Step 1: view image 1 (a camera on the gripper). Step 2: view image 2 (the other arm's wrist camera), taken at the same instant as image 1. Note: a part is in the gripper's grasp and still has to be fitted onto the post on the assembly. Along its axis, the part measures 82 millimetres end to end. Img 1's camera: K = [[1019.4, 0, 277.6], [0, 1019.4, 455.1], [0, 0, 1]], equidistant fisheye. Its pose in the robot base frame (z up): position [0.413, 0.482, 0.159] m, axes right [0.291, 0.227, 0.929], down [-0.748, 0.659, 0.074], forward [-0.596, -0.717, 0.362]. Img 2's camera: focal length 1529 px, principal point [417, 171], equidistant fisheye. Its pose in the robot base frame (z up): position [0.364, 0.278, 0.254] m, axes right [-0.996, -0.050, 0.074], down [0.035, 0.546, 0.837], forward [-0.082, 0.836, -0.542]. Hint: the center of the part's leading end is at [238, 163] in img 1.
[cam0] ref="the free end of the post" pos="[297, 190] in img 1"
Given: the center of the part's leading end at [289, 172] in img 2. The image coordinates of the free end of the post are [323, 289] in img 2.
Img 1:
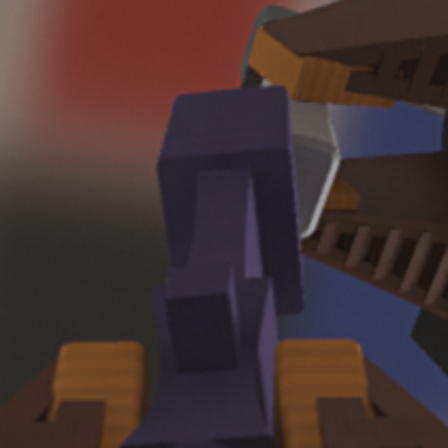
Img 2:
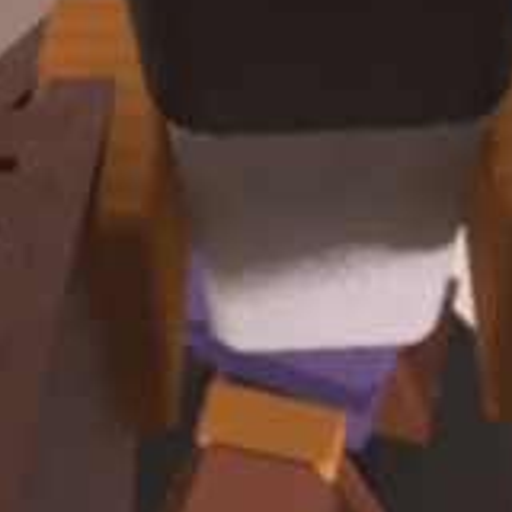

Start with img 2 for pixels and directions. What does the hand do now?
Tilt the part's rear end 3° toward the viewer, pivoting on its leading end. Roll it 22° clockwise, as seen from its rear end. Shift the part 2.1 mm to the right and 8.5 mm toward the viewer. Then push it straight on.

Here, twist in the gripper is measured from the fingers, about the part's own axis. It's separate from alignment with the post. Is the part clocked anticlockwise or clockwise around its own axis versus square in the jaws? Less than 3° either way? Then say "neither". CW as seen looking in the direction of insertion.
Anticlockwise

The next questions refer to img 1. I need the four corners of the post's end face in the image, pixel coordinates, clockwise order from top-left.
[288, 141], [335, 154], [305, 237], [260, 225]

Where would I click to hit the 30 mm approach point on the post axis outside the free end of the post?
[315, 307]

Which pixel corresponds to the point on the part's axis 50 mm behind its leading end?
[222, 382]

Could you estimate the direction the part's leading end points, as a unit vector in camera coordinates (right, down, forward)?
[0.00, -0.62, 0.78]

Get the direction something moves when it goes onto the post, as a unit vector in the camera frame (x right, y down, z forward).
[-0.05, -0.63, 0.77]

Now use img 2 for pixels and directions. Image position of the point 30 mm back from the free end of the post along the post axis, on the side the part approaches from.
[321, 398]

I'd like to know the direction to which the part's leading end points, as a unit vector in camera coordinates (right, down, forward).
[0.07, -0.34, -0.94]

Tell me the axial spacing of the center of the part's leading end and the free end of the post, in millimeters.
0.6 mm

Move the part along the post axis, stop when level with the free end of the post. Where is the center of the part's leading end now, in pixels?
[289, 169]

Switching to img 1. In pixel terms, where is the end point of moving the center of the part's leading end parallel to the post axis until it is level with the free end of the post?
[238, 161]
